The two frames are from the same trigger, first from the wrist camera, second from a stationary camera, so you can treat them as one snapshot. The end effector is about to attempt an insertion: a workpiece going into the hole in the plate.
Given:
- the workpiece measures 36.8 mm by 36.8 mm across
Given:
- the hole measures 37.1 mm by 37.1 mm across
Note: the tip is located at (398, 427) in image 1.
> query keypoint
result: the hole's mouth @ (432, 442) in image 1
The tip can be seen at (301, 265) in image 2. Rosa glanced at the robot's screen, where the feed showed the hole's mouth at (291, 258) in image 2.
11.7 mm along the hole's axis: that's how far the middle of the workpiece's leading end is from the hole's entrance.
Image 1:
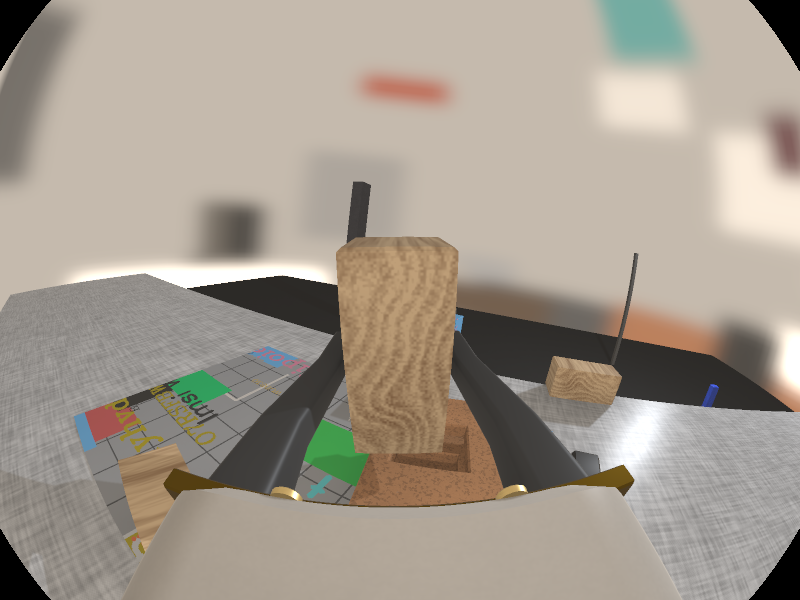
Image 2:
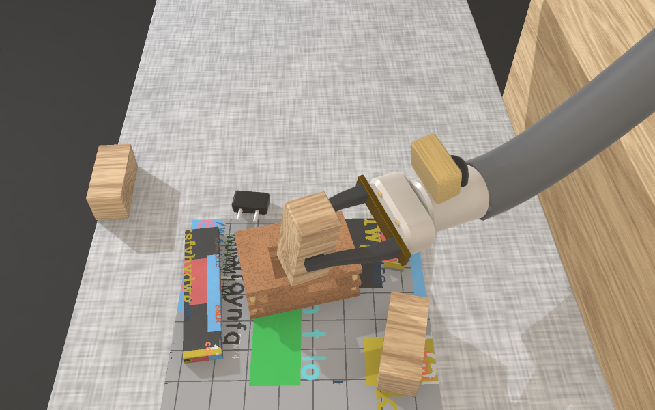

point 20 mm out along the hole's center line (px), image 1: (438, 411)
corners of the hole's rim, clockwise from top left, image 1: (402, 417), (466, 426), (468, 471), (389, 459)
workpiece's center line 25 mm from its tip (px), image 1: (398, 385)
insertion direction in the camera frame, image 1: [-0.11, 0.97, 0.20]
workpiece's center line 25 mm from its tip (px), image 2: (305, 251)
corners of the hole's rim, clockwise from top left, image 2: (268, 247), (305, 240), (313, 270), (276, 278)
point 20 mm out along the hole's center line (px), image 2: (290, 246)
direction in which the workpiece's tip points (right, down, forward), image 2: [-0.15, 0.59, 0.79]
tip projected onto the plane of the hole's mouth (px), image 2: (302, 272)
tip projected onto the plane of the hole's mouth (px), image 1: (395, 445)
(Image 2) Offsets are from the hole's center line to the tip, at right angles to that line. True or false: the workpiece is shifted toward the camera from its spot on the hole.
True
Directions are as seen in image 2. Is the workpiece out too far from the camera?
No
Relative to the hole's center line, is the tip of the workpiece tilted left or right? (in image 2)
left
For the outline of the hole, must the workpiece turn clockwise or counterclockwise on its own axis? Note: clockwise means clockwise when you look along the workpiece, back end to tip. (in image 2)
clockwise
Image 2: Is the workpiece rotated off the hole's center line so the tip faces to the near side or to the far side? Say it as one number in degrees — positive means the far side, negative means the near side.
4.1
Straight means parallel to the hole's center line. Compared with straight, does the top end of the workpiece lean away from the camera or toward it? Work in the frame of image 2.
toward
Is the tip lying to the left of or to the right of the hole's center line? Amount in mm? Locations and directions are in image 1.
18 mm left
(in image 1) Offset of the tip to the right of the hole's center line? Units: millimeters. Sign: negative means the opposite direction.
-18
